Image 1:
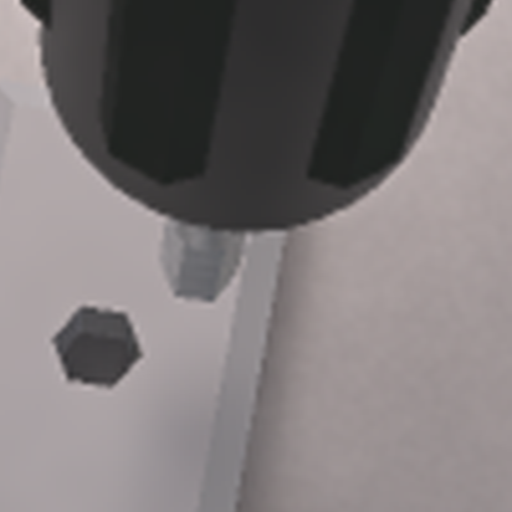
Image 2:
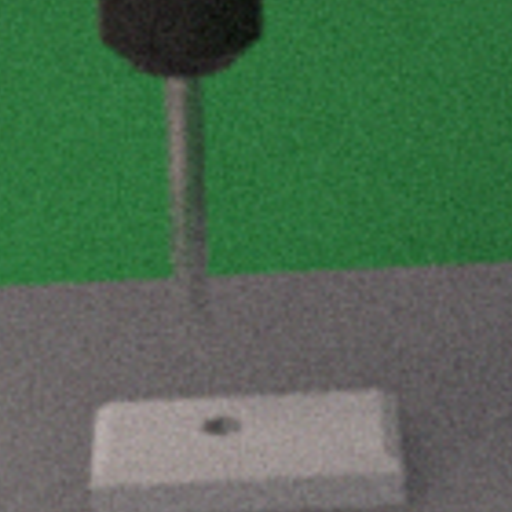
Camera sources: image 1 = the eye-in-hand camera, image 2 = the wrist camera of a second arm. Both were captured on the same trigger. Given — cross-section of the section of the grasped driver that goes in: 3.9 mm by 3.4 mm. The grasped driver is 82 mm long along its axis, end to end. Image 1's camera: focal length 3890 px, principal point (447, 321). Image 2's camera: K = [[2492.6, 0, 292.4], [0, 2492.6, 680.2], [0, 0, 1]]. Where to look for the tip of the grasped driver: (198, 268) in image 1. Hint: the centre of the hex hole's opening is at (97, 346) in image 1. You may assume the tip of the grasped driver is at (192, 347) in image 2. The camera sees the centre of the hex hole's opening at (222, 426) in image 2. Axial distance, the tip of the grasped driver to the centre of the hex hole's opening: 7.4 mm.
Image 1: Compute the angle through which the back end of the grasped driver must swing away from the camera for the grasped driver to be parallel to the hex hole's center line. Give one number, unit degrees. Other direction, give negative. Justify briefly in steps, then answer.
If it were straight, the grasped driver would be seen about 18° from end-on
It's seen about 16° from end-on
Its back end leans 18 - 16 = 2° closer to the camera, so its tip points farther from the camera
Answer: 2
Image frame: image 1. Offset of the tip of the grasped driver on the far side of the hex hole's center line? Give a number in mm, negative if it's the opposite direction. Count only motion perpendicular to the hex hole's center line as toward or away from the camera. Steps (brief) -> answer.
Image 1: tip at (198, 268), hex hole at (97, 346)
Image 2: tip at (192, 347), hex hole at (222, 426)
Let g be the gap along the axis, d the offset away from image 1's camera, and s the offset to the right in image 1
s ≈ 4.7 mm
In image 1 it looks 4.2 mm out along the axis: 0.29 g + 0.96 d - 0.04 s = 4.2
In image 2 it looks 8.7 mm out along the axis: 0.88 g - 0.03 d + 0.48 s = 8.7
Solving: g = 7.4 mm, d = 2.3 mm
Answer: 2.3
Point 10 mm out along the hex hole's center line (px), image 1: (100, 288)
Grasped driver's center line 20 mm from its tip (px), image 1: (222, 147)
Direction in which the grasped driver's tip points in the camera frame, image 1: [-0.11, 0.26, 0.96]
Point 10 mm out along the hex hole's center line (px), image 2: (216, 343)
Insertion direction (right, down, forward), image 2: [0.04, 0.82, 0.57]
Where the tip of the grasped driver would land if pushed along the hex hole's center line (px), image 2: (196, 407)
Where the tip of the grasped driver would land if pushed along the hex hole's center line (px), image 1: (192, 311)
